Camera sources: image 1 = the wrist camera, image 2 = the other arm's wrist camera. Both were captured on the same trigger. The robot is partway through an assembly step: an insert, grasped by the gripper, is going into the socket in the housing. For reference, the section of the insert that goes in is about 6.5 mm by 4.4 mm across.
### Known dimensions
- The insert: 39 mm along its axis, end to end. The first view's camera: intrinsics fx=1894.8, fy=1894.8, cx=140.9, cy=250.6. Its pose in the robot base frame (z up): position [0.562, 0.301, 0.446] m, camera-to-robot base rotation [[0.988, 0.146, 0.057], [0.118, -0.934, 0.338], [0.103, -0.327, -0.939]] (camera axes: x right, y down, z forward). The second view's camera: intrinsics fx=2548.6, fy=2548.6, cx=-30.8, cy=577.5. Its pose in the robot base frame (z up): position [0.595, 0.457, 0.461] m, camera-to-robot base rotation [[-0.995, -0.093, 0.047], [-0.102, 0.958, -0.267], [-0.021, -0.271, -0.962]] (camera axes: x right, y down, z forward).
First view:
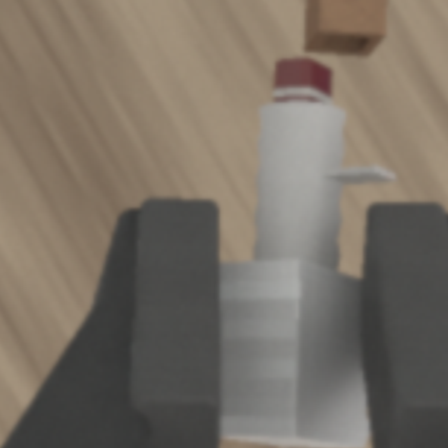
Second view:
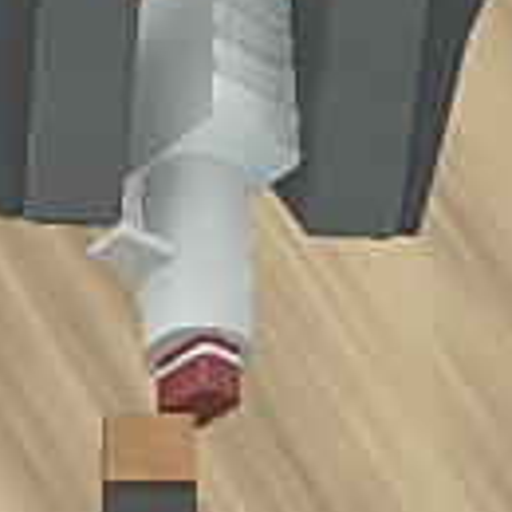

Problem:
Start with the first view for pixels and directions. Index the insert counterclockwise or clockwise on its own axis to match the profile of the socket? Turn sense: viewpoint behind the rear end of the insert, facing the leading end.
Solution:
clockwise

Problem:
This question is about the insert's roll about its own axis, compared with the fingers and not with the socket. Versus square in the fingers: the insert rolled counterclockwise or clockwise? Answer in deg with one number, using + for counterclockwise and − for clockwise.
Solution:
31

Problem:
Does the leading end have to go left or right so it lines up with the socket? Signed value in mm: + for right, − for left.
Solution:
4.1

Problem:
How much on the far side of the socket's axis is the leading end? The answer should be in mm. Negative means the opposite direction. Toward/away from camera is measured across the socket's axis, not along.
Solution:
-1.3
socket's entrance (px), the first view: (344, 43)
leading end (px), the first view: (304, 65)
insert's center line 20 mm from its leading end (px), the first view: (296, 254)
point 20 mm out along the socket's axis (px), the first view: (337, 231)
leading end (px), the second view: (199, 409)
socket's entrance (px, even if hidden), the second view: (146, 442)
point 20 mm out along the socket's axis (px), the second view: (144, 233)
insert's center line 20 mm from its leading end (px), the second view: (194, 202)
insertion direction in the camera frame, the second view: [-0.02, 0.89, -0.45]
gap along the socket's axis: 2.8 mm
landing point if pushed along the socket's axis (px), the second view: (200, 439)
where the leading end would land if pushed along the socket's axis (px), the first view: (305, 39)

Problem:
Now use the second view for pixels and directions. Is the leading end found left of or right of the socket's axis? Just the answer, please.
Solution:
right

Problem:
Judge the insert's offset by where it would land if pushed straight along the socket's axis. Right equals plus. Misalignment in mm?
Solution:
4.2 mm
